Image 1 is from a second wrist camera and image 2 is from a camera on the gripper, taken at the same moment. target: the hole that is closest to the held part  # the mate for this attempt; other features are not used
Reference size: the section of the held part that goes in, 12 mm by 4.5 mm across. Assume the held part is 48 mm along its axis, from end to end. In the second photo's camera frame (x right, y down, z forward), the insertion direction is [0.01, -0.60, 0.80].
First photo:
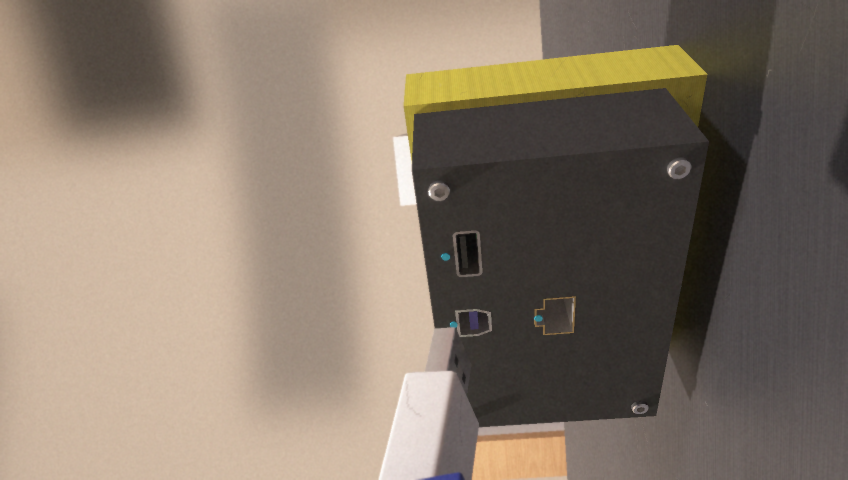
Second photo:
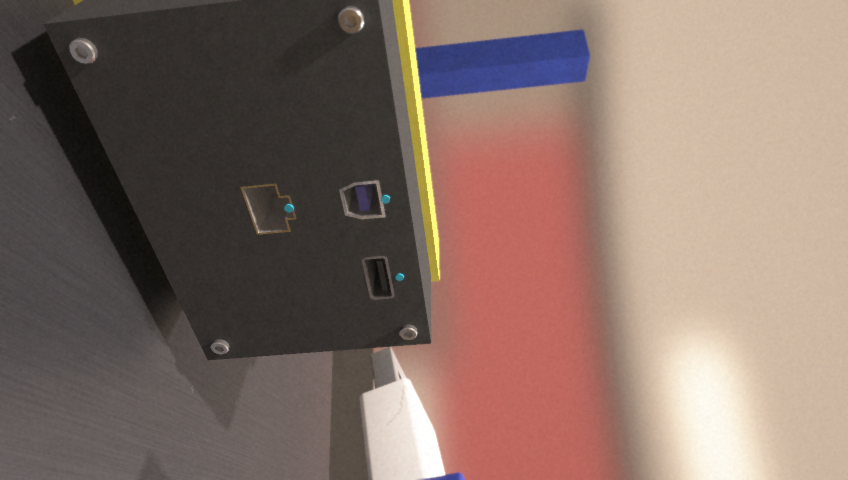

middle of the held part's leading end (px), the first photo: [453, 346]
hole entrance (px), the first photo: [467, 254]
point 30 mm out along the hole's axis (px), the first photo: [475, 348]
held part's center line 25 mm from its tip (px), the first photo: [431, 464]
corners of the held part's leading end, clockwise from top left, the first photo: [433, 327], [455, 326], [472, 364], [451, 365]
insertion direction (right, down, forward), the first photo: [0.01, -0.60, 0.80]
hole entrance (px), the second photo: [378, 278]
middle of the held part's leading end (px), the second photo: [390, 369]
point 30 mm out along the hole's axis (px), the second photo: [368, 373]
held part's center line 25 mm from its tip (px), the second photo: [408, 471]
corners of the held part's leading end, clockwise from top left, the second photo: [369, 353], [390, 345], [409, 384], [389, 392]
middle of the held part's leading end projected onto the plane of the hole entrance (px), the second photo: [396, 277]
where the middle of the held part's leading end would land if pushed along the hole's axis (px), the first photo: [449, 255]
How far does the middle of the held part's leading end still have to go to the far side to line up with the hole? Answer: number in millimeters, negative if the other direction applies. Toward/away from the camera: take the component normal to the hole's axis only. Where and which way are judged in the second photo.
0.8
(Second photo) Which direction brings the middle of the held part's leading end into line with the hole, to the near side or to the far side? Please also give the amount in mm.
far side, 0.8 mm
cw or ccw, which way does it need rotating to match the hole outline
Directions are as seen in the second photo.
cw
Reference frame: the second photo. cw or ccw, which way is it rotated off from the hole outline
ccw
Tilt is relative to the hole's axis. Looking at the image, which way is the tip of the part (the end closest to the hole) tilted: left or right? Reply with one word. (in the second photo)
left
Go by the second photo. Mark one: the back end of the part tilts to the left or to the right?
right
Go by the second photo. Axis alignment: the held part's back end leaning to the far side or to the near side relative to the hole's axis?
near side
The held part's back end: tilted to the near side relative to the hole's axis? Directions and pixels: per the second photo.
yes
